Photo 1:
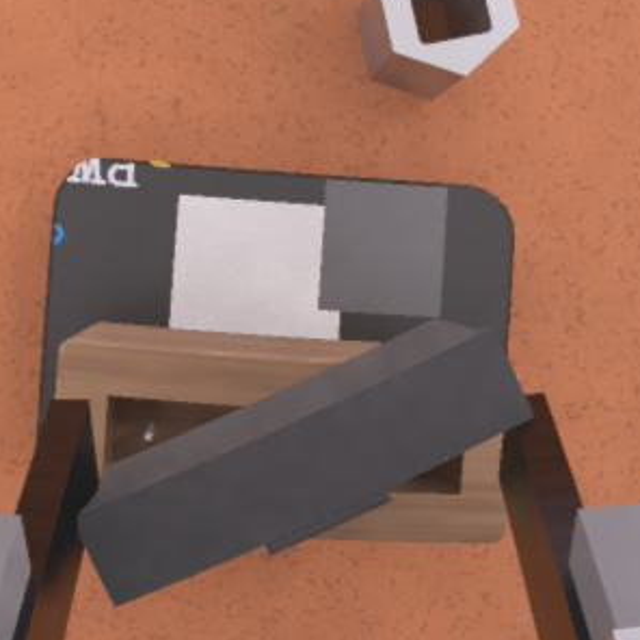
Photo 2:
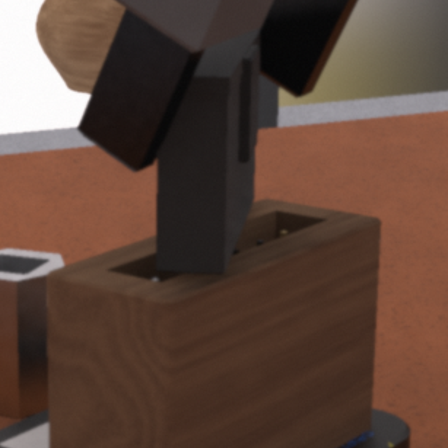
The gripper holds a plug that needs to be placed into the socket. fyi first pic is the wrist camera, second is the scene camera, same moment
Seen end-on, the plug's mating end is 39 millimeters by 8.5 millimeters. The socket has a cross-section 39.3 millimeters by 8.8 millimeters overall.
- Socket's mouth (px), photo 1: [285, 448]
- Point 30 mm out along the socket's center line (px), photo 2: [227, 18]
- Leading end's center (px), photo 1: [288, 429]
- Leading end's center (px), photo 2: [209, 233]
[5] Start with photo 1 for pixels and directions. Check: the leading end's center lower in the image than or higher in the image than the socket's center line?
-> Higher
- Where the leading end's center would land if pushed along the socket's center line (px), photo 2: [208, 240]
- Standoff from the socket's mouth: 1 mm
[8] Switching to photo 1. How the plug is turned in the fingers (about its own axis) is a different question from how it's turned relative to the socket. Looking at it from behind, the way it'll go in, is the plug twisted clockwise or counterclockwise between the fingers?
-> counterclockwise
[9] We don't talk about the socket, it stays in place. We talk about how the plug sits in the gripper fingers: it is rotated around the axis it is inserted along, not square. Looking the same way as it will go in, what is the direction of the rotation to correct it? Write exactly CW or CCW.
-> CW
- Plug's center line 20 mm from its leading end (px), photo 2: [211, 86]
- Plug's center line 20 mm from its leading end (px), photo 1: [301, 462]
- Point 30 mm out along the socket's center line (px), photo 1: [306, 509]
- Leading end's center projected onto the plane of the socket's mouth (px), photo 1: [287, 427]
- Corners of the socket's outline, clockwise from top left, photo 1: [107, 394], [466, 417], [460, 494], [102, 474]
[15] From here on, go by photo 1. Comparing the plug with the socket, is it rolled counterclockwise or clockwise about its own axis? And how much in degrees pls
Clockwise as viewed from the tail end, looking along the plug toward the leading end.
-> Counterclockwise, 28 degrees
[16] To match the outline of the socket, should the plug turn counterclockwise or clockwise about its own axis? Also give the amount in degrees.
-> Clockwise, 28 degrees
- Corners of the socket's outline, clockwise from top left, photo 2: [105, 270], [276, 210], [329, 219], [160, 282]
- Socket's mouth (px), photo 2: [222, 243]
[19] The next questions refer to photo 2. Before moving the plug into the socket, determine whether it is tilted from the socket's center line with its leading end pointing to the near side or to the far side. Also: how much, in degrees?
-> 0 degrees
